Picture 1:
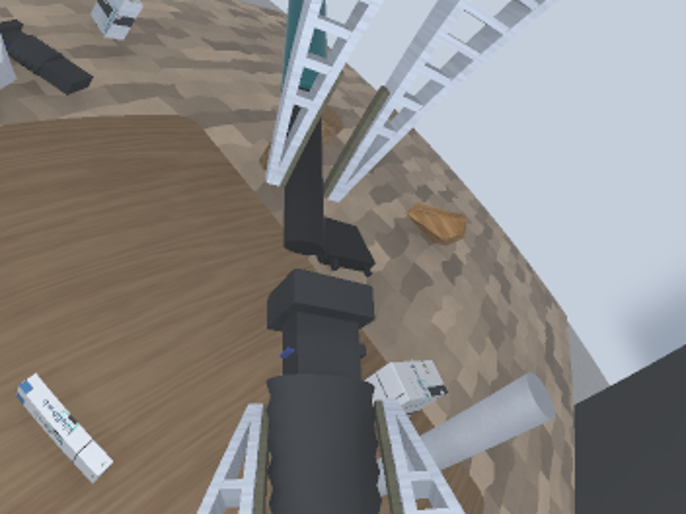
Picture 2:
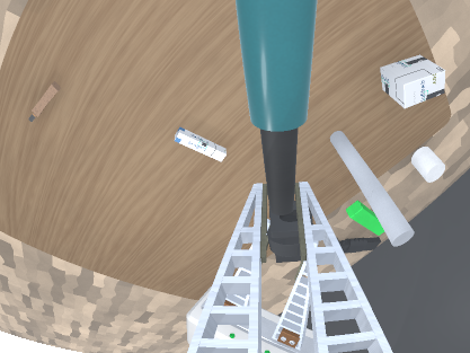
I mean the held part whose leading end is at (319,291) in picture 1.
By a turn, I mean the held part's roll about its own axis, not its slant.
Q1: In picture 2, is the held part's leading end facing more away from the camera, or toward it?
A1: toward

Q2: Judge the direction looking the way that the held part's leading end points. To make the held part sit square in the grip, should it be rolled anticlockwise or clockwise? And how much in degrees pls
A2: anticlockwise, 29°
